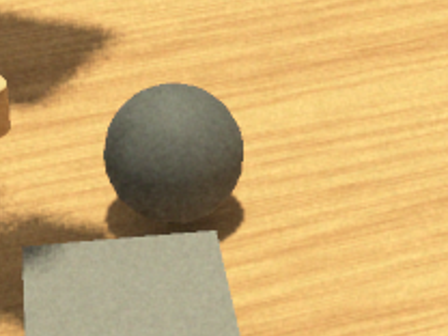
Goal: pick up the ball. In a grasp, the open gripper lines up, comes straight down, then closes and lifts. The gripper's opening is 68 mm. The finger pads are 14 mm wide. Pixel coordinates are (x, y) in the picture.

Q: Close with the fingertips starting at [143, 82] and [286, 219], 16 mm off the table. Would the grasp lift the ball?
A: Yes
